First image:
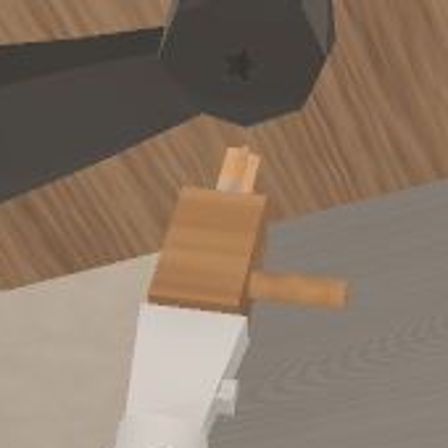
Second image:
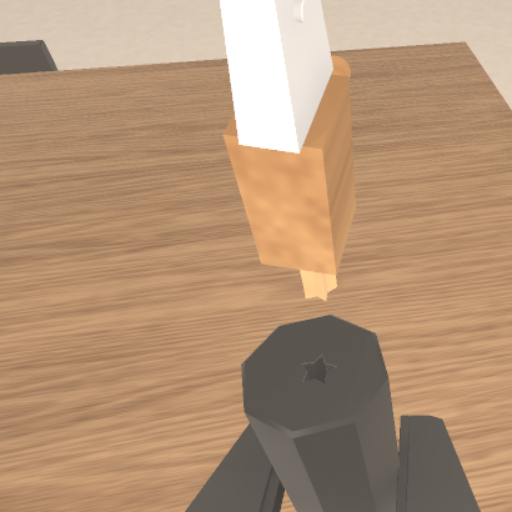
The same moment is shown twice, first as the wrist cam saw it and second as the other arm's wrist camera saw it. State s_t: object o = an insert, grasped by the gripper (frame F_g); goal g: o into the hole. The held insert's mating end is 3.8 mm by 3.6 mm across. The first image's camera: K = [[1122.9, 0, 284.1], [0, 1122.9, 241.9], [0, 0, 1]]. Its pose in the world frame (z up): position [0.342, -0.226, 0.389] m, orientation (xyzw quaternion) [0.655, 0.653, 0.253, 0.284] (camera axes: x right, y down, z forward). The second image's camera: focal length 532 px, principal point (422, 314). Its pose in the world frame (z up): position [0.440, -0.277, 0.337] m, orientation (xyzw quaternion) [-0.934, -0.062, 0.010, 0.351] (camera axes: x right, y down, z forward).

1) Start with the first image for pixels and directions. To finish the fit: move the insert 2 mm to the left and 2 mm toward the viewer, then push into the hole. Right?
No. Tilt the insert's back end 6.8° to the right and 7.4° toward the viewer, pivoting on its tip. Then make that move, and guide it straight in.
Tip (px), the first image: (243, 155)
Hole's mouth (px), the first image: (240, 66)
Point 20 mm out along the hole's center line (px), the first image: (227, 168)
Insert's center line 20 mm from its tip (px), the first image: (204, 291)
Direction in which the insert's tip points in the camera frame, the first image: [0.17, -0.73, 0.66]
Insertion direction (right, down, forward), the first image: [0.04, -0.66, 0.75]
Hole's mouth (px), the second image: (317, 369)
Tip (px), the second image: (319, 289)
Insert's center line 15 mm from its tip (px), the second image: (303, 192)
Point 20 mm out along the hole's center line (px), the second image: (284, 258)
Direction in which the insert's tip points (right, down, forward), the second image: [-0.07, 0.55, 0.84]
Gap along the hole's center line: 14 mm
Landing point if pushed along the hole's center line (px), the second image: (338, 364)
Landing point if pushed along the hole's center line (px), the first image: (250, 84)

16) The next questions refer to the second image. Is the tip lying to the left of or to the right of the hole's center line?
Right

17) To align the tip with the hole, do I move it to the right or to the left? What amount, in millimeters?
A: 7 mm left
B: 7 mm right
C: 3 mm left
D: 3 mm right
C
